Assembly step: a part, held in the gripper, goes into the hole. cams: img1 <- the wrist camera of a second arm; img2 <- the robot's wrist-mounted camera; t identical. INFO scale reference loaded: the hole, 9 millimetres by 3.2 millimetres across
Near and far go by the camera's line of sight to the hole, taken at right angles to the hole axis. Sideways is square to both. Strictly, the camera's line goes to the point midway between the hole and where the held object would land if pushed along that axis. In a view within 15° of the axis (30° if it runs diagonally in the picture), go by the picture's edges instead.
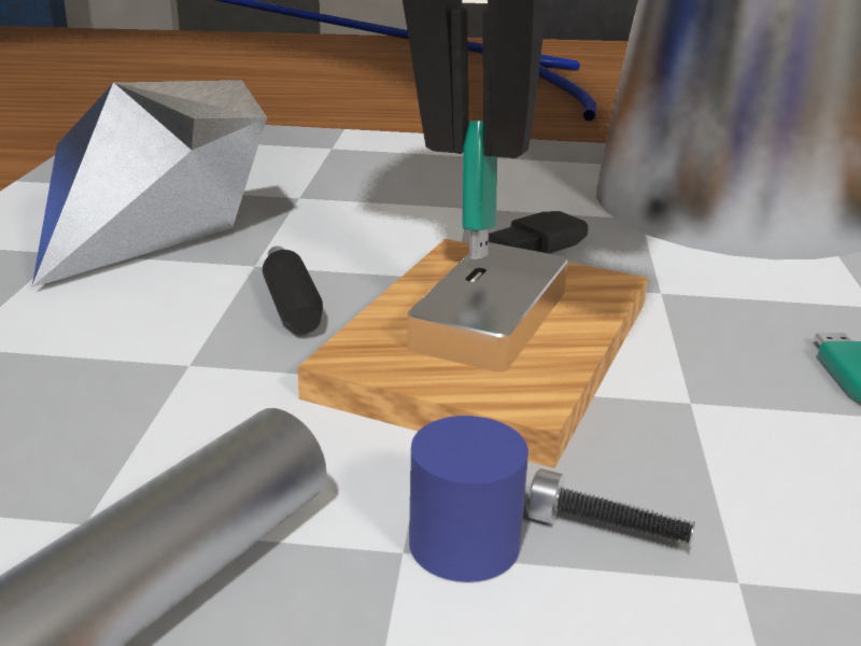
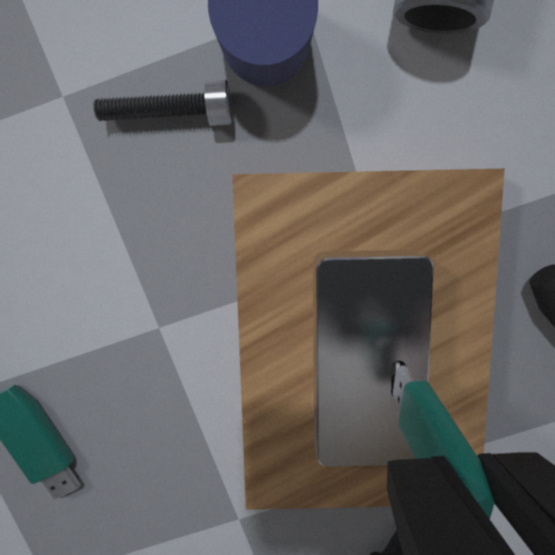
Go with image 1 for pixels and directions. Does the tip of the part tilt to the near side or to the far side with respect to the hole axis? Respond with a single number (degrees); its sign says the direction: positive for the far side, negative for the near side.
-17
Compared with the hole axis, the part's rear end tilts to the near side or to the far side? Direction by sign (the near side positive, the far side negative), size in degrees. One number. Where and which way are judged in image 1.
-17
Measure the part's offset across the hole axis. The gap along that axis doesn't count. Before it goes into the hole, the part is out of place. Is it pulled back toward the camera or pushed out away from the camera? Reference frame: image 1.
Pulled back
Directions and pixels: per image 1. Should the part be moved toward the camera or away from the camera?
away from the camera
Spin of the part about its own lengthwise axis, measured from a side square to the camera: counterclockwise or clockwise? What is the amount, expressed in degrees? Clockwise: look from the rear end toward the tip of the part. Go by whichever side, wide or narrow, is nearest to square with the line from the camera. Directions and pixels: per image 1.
20° clockwise
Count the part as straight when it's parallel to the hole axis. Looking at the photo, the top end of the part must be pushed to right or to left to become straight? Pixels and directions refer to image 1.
right
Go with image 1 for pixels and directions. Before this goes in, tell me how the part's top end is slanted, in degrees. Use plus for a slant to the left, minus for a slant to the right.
+2°
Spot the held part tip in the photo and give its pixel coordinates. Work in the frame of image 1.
(478, 257)
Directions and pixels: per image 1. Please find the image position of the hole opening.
(475, 274)
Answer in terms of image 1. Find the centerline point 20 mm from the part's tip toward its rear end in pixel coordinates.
(480, 174)
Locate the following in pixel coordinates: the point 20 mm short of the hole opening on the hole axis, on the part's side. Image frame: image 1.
(479, 198)
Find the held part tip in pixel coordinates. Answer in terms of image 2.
(399, 381)
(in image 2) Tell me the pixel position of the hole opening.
(398, 379)
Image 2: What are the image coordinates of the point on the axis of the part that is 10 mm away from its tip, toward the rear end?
(418, 414)
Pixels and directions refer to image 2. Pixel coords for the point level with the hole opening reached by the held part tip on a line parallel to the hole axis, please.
(392, 370)
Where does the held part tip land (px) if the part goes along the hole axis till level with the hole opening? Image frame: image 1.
(477, 278)
